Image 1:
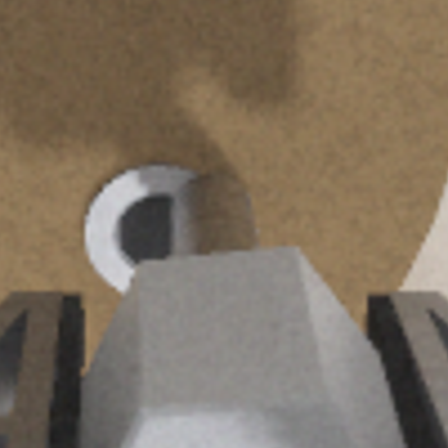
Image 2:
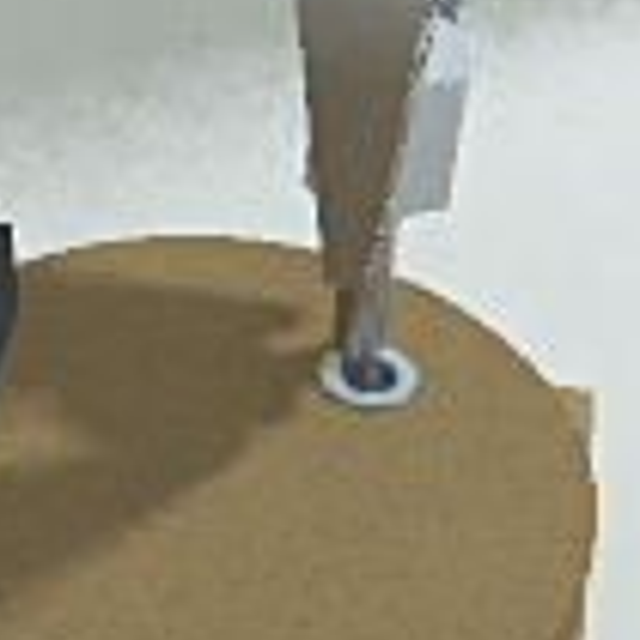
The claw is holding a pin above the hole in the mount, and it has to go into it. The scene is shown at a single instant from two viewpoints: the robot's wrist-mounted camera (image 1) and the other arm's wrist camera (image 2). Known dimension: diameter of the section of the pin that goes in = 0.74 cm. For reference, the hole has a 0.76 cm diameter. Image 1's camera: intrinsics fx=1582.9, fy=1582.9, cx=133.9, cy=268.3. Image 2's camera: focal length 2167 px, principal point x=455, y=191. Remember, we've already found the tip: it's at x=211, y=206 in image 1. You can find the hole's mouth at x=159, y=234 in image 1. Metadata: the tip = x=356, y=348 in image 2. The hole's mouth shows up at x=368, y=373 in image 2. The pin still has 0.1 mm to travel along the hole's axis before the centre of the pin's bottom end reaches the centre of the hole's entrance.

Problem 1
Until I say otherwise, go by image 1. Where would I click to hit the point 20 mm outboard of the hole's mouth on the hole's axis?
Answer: x=162, y=340
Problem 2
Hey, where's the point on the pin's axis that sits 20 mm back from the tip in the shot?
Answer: x=222, y=308
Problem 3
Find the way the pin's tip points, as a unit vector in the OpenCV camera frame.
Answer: [0.00, -0.44, 0.90]
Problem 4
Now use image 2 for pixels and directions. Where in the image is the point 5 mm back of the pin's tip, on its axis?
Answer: x=360, y=320
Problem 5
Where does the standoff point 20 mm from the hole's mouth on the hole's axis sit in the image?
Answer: x=384, y=259
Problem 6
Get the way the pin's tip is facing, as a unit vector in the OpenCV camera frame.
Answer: [-0.13, 0.82, 0.56]
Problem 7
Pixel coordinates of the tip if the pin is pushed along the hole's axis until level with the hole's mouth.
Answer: x=356, y=349
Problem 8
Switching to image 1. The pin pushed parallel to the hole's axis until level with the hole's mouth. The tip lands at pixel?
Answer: x=211, y=205
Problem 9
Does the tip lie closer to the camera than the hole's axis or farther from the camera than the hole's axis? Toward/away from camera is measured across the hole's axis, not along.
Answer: Closer
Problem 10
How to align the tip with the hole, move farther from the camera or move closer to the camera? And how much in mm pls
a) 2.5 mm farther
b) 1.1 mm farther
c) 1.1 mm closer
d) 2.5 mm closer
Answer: a
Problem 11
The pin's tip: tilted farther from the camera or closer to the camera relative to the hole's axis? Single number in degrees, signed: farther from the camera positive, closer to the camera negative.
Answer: 0
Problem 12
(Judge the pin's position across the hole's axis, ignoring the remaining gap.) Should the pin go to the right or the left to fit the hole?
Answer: It should go to the left.
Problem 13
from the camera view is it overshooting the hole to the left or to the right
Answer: to the right
